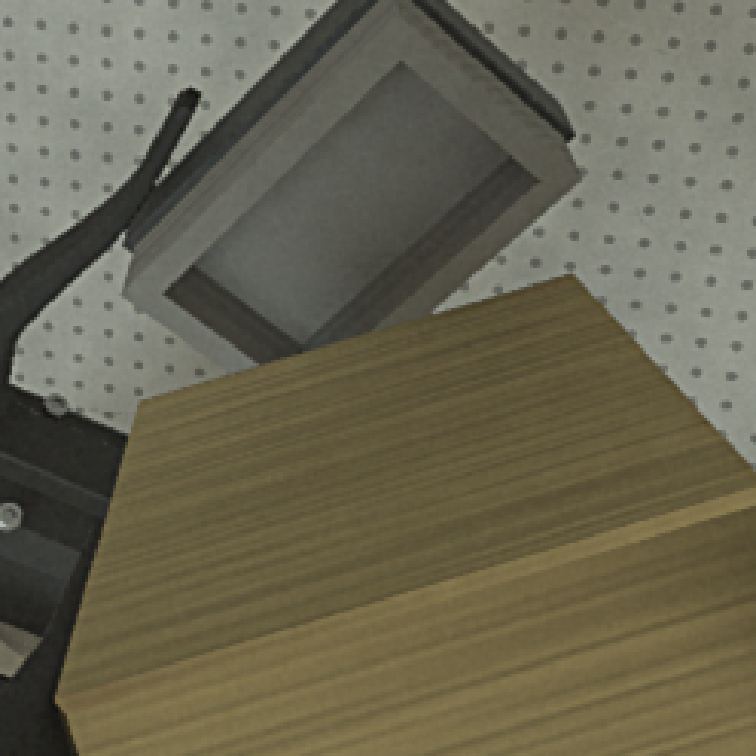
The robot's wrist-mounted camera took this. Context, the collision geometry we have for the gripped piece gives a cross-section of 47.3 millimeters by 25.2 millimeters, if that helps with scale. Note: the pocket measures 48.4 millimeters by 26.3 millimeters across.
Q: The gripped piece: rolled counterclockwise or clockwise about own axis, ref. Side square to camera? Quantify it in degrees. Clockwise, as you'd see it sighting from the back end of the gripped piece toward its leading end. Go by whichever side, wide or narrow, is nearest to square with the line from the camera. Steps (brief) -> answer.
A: Across its leading end, its midline runs from (180, 505) to (593, 382)
Square to the camera, that would run from (178, 496) to (595, 391)
So it's rolled about 3° counterclockwise
Answer: Counterclockwise, 3°
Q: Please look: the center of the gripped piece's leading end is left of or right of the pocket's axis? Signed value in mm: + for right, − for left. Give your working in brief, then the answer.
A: Leading end at (388, 443), pocket at (347, 238)
Gap along the axis ≈ 35.5 mm
Pushed straight in, it lands at (371, 255)
Its miss has a component of 23.5 px right
Scale that way ≈ 7.22 px/mm
Offset = 23.5 / 7.22 = 3.3 mm
Answer: 3.3
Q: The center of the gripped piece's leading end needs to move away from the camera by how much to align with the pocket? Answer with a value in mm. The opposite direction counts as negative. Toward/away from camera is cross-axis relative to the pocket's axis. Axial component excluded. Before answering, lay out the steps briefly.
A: Leading end at (388, 443), pocket at (347, 238)
Gap along the axis ≈ 35.5 mm
Pushed straight in, it lands at (371, 255)
Its miss has a component of 18.6 px away from the camera
Scale that way ≈ 6.19 px/mm
Offset = 18.6 / 6.19 = 3.0 mm
Answer: -3.0
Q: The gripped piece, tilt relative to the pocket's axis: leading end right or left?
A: Left
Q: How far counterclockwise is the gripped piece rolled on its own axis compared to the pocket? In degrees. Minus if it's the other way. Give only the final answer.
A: -32
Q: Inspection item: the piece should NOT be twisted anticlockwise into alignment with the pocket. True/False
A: False
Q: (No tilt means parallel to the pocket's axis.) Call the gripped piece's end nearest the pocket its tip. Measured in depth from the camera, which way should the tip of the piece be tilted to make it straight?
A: Toward the camera
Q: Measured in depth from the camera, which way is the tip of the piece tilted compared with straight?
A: Away from the camera
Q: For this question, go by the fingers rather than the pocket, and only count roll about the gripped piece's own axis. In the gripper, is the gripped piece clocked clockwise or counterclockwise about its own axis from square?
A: Counterclockwise
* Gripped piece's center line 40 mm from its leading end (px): (456, 729)
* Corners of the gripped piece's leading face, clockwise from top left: (148, 402), (566, 278), (620, 483), (212, 607)
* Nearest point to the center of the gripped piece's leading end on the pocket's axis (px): (356, 423)
